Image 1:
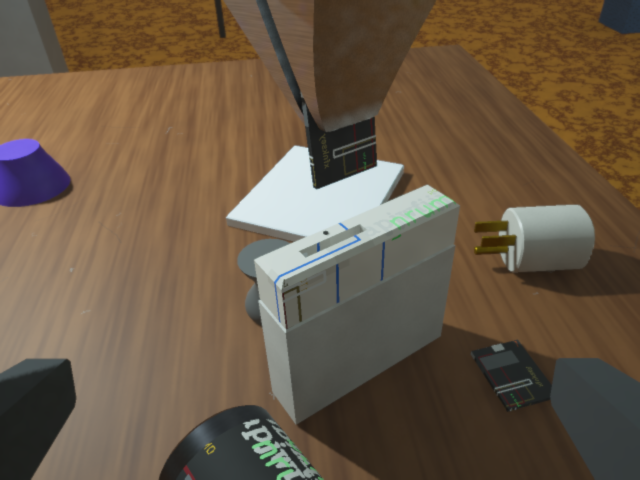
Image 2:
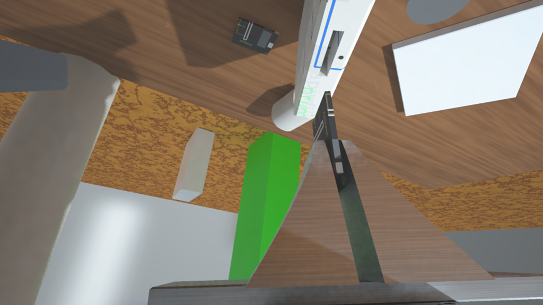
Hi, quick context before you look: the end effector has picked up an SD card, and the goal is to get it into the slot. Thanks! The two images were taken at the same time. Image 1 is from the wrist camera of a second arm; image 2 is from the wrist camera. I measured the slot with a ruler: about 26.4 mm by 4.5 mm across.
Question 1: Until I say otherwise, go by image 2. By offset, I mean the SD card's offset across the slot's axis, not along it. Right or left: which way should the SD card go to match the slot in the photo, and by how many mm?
Right, 3.5 mm
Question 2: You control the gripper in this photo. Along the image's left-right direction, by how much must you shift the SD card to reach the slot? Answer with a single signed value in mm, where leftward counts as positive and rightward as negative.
-3.5 mm
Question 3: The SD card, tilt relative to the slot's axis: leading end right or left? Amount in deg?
8 degrees left
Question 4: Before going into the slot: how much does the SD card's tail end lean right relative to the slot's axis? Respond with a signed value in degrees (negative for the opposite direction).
8
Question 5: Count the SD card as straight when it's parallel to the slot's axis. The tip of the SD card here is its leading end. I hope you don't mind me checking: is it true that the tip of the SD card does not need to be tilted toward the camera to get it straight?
Yes
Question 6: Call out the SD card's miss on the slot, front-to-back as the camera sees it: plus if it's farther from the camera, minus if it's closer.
+2.7 mm
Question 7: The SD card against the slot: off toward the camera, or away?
away
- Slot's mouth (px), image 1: (333, 240)
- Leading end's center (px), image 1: (346, 177)
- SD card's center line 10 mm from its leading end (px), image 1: (343, 147)
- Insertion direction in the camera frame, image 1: [0.02, 0.78, 0.62]
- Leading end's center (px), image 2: (320, 108)
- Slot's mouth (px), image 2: (329, 55)
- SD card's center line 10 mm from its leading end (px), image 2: (323, 130)
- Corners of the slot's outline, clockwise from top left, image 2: (333, 30), (344, 31), (327, 76), (318, 75)
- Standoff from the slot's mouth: 25.7 mm
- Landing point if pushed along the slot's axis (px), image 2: (321, 61)
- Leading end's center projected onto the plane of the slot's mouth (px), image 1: (346, 240)
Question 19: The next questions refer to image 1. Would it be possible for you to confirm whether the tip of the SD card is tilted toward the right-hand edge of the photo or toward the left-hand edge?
It is tilted toward the right-hand edge.
